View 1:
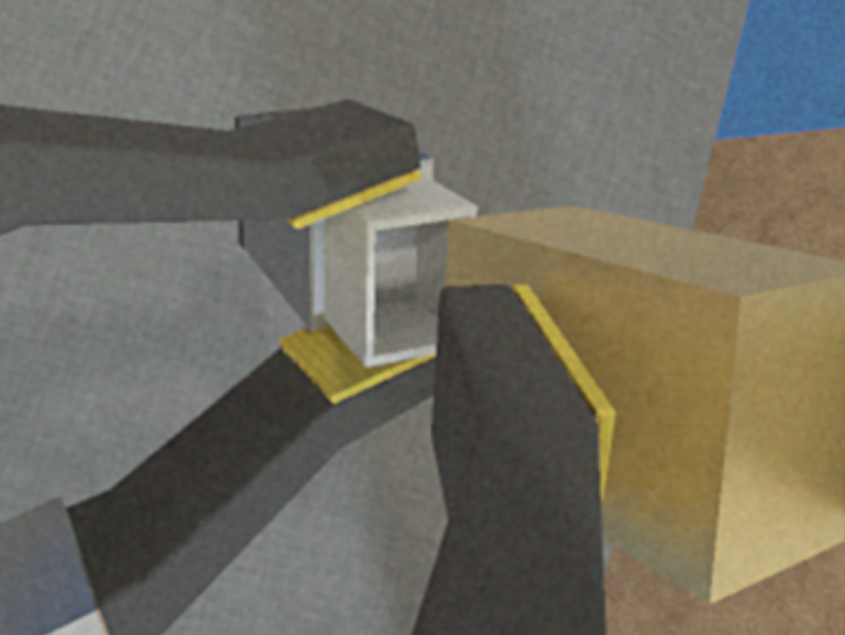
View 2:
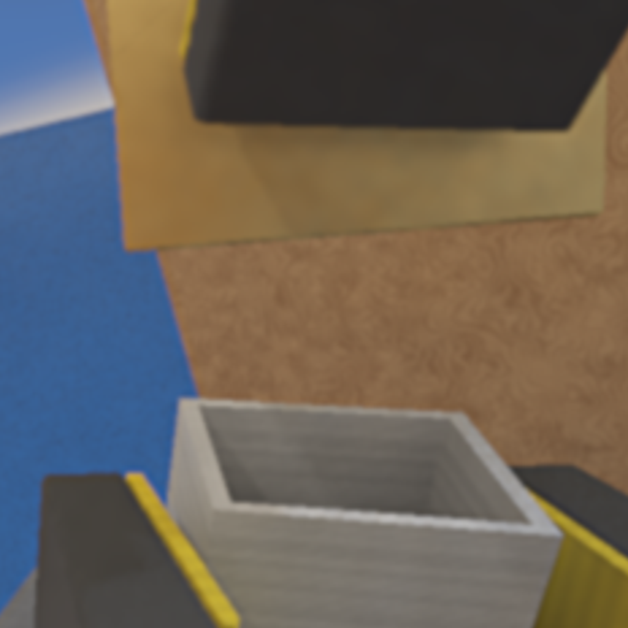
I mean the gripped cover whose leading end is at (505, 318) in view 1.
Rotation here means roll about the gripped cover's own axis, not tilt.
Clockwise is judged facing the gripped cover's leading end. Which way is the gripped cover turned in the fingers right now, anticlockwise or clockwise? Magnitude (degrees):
Anticlockwise, 3 deg
